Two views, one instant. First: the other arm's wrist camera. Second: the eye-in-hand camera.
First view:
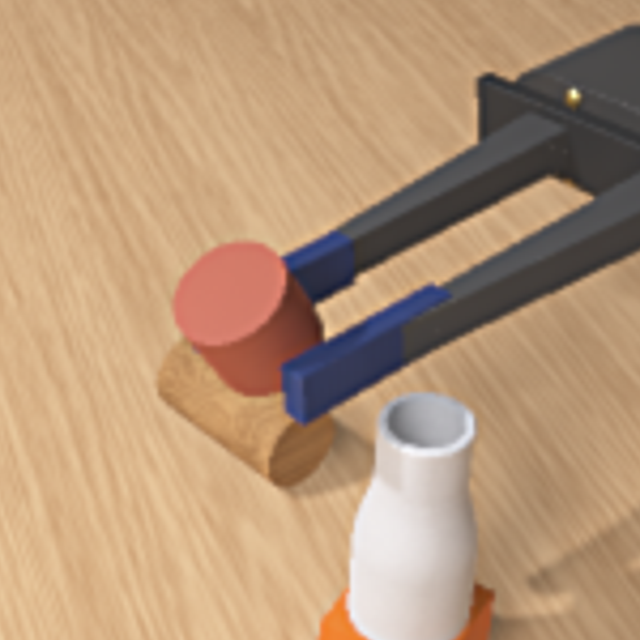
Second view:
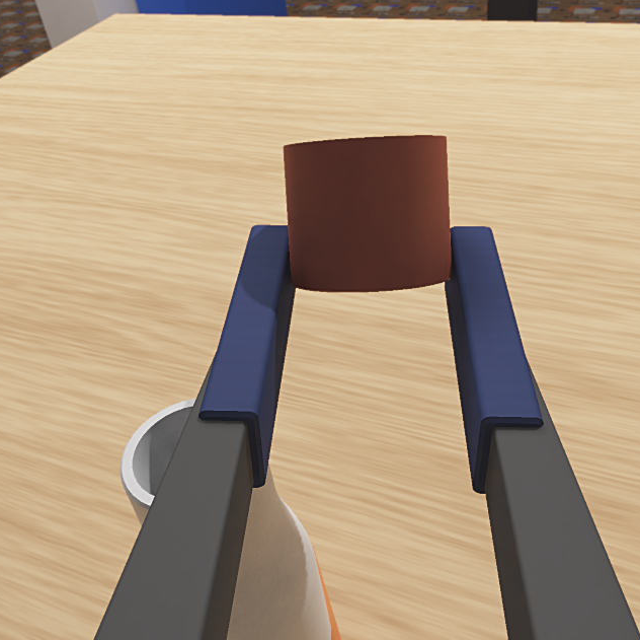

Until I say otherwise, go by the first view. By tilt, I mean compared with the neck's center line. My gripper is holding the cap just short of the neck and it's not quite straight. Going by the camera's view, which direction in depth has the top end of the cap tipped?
Toward the camera
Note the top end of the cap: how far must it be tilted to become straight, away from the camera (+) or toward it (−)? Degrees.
20.9°
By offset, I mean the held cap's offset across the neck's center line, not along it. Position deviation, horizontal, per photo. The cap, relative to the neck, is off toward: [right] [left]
Left
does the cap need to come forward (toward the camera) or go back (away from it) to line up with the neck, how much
forward, 6 mm
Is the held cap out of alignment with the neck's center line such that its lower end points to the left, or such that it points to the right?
right
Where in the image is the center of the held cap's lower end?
(270, 346)
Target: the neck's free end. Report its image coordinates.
(427, 422)
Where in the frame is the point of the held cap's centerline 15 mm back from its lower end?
(241, 309)
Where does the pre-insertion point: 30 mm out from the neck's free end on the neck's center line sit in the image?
(437, 310)
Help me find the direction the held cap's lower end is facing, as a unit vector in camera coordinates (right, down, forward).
[0.37, 0.50, 0.79]
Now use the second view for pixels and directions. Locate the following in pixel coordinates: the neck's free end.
(190, 449)
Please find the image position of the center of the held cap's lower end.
(371, 280)
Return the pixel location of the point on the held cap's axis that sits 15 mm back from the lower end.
(366, 186)
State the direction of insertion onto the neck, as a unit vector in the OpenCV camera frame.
[0.11, 0.81, 0.58]
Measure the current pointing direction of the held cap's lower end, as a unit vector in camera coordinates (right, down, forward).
[0.05, 0.99, 0.10]
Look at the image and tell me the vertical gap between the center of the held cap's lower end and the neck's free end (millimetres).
14
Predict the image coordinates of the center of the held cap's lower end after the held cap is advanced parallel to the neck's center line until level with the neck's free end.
(377, 343)
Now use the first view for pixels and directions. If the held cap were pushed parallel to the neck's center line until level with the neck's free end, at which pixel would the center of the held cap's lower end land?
(269, 395)
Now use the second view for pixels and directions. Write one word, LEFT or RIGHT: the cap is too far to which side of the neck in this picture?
RIGHT
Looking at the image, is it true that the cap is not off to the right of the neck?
No
